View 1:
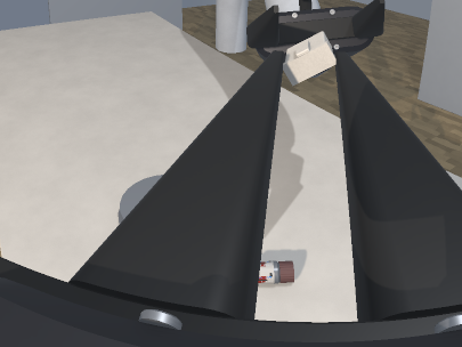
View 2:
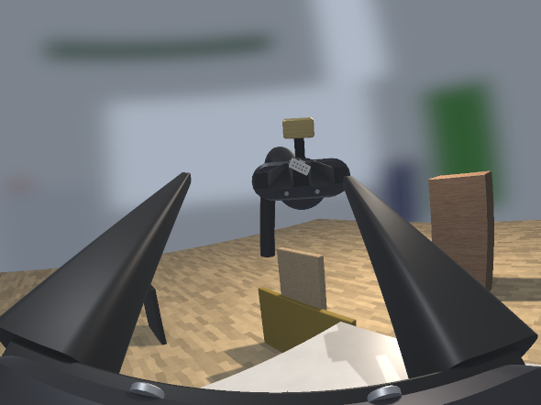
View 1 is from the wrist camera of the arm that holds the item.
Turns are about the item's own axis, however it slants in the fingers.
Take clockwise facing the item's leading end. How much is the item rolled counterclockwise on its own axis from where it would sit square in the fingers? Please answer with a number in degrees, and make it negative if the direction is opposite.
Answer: -29
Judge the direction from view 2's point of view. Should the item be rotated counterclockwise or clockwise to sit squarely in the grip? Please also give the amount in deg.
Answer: Counterclockwise, 29 degrees
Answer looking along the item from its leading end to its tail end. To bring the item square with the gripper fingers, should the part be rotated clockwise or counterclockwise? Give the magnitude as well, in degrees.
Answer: Counterclockwise, 29 degrees
